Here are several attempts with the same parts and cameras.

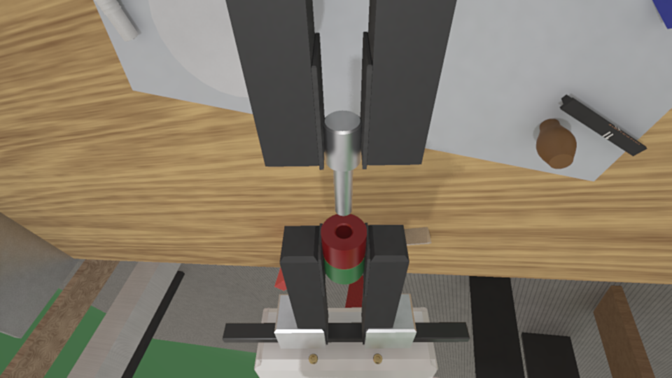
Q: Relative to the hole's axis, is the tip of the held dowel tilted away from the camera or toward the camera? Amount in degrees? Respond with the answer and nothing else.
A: 0°

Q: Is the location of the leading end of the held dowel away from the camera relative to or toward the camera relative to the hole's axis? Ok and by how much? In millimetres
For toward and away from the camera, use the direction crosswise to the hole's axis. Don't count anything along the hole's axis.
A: 0.0 mm
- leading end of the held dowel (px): x=343, y=208
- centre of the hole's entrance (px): x=343, y=230

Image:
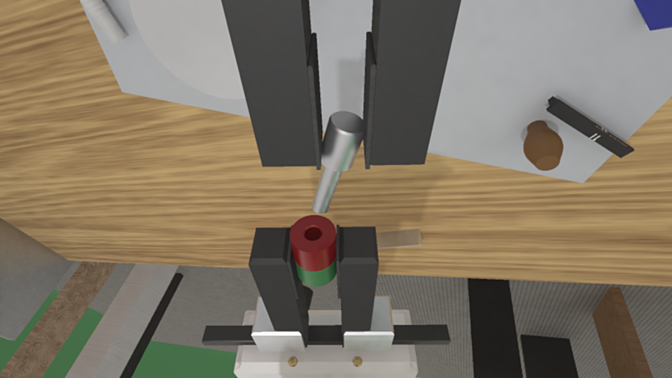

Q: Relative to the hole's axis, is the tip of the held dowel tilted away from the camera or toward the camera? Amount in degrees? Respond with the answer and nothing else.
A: away, 3°

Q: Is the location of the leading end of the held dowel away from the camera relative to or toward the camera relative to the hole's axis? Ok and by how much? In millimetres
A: away, 0.7 mm
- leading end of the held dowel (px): x=320, y=206
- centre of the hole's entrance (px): x=312, y=232

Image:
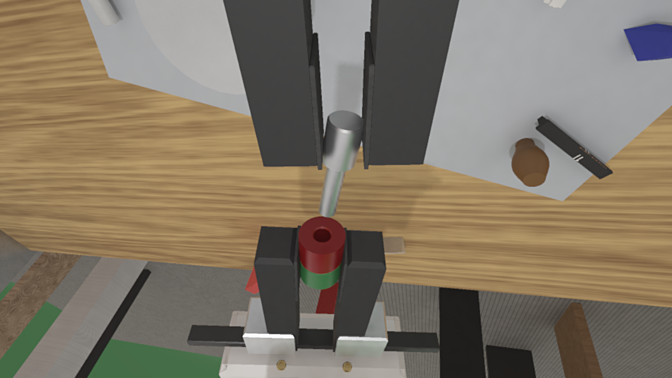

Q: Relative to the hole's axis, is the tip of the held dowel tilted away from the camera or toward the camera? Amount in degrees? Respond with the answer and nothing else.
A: toward, 1°

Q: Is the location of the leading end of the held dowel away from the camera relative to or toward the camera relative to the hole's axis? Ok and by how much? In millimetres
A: away, 1.2 mm
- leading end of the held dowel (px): x=327, y=210
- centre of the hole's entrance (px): x=322, y=234
